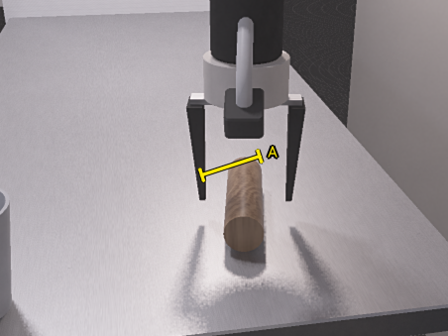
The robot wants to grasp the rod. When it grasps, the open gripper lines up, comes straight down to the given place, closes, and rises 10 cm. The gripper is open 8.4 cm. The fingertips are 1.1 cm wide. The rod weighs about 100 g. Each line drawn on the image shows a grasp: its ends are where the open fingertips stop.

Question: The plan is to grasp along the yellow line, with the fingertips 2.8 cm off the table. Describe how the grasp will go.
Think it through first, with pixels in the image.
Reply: Open fingertips: [201, 175] and [259, 156]
Way in: clear.
The fingers overlap it by 0.9 cm from their tips.
They meet a corner or a slope.
That's too steep for friction to hold.
Answer: It slips out as the fingers close.
